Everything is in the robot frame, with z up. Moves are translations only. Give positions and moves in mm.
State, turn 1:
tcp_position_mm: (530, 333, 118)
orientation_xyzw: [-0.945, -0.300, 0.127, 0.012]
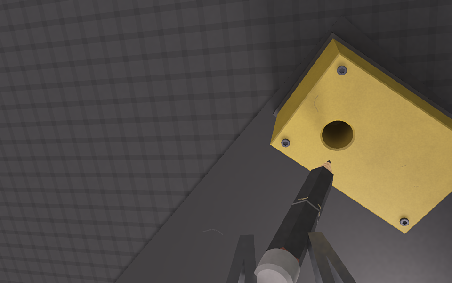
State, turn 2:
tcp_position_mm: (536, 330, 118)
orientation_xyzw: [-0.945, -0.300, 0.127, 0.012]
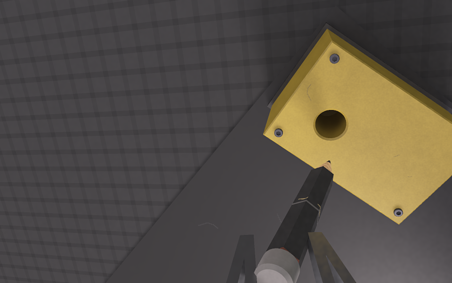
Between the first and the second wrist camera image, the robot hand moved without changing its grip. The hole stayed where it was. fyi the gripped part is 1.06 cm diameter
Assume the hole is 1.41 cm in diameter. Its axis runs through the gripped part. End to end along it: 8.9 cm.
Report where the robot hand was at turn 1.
(530, 333, 118)
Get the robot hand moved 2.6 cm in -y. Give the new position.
(536, 304, 118)
